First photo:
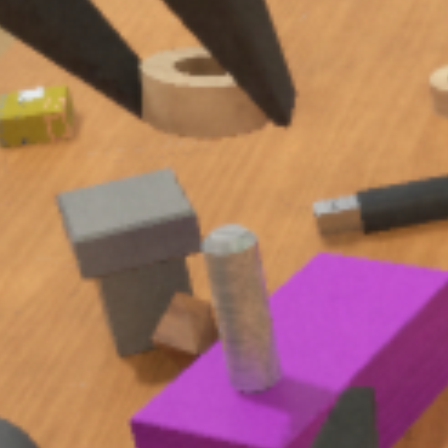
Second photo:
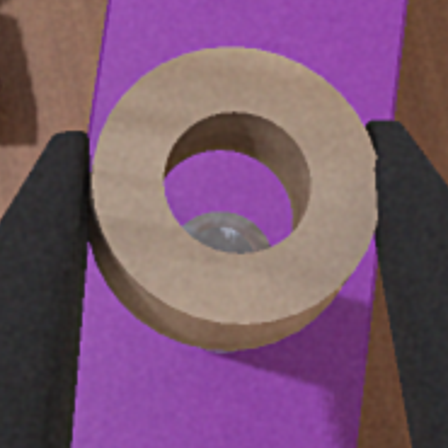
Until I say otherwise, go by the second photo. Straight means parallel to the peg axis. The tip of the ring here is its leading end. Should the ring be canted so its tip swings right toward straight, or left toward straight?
Right
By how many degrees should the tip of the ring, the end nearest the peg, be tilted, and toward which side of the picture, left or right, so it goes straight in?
7° to the right
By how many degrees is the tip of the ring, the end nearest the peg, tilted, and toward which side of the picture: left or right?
7° to the left
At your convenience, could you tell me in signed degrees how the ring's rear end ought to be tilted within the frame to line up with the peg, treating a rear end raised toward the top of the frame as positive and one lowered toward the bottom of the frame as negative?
-6°
